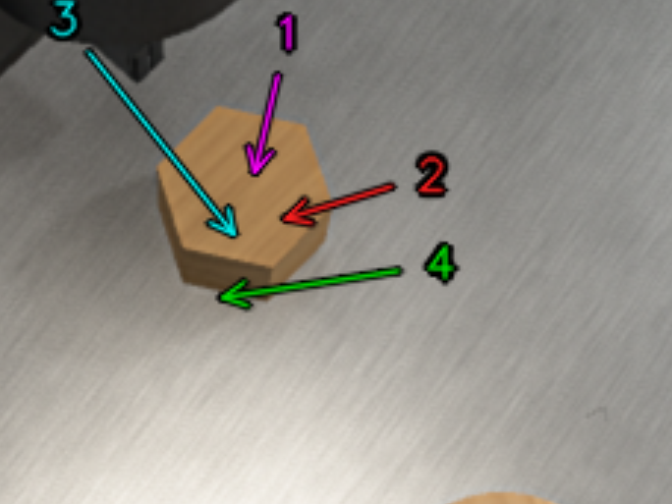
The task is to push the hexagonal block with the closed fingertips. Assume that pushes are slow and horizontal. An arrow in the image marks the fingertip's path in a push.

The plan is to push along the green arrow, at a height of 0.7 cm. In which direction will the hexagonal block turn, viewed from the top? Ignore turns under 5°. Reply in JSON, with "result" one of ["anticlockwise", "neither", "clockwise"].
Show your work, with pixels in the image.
The push goes from [398, 270] to [222, 297].
In the image, it goes mostly left.
The center of mass is at [242, 205]. Projected to the push's height, it's at [241, 215].
The push's line passes below the center of mass.
Pushing left, below the center of mass, turns it clockwise.
Answer: {"result": "clockwise"}
